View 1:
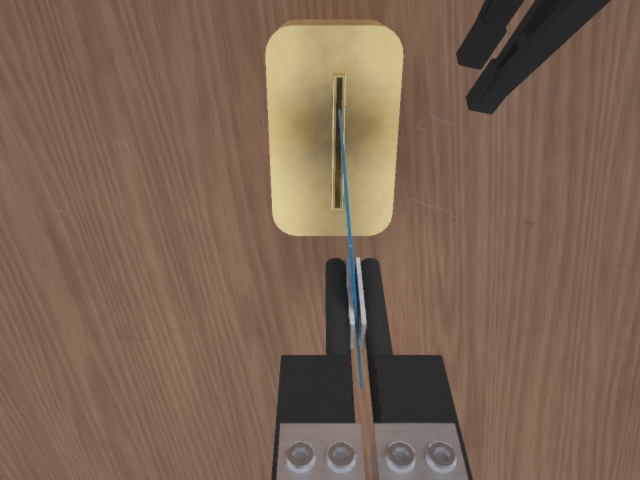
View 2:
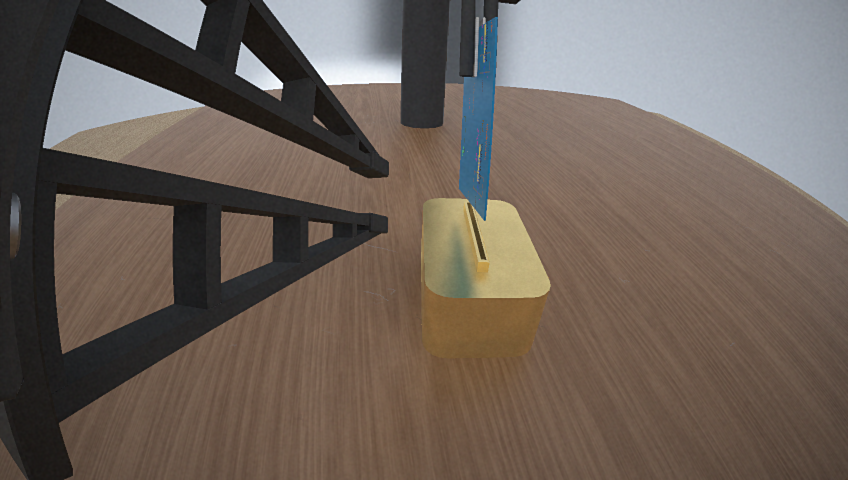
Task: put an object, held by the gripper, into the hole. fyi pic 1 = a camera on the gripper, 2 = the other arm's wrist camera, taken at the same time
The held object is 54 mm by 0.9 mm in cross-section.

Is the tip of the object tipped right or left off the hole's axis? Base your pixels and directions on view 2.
right
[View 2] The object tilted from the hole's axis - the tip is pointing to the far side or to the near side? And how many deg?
9.2 deg to the near side
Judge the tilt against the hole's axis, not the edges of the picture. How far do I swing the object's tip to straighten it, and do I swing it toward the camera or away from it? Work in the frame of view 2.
9.2°, away from the camera
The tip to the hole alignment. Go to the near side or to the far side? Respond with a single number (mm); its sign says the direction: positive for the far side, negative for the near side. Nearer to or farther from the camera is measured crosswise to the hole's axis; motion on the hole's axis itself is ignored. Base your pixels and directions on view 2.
-7.7
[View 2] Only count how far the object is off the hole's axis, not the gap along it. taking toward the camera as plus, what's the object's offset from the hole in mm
-7.7 mm
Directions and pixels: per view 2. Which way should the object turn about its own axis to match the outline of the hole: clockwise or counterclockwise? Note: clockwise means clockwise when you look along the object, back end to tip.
clockwise
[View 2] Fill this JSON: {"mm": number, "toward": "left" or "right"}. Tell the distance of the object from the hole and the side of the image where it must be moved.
{"mm": 3.8, "toward": "right"}
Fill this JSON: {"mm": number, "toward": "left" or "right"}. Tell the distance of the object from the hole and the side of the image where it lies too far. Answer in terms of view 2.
{"mm": 3.8, "toward": "left"}
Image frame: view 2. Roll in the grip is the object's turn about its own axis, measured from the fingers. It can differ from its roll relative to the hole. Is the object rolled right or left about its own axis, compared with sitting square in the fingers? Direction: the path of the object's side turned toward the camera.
right
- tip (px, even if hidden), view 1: (344, 172)
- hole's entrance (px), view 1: (338, 146)
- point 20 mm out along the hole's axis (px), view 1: (339, 161)
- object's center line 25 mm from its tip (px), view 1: (347, 205)
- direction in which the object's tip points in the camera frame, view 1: [0.00, -0.59, 0.81]
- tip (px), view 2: (470, 202)
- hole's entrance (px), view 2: (475, 227)
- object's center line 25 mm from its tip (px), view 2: (473, 153)
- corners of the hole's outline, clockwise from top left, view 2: (466, 202), (470, 202), (486, 259), (480, 259)
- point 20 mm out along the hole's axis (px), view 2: (479, 190)
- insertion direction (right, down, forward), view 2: [-0.03, 0.85, 0.53]
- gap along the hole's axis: 9.3 mm
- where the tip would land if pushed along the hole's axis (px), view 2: (468, 219)
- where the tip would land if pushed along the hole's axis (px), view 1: (343, 165)
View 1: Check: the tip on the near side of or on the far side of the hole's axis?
far side
